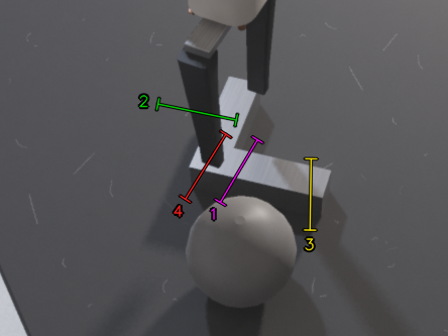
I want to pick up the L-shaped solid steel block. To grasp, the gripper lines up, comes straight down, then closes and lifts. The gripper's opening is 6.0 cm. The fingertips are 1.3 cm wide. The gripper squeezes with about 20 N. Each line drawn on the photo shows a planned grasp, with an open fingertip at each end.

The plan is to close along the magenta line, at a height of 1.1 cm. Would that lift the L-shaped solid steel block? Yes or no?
Yes
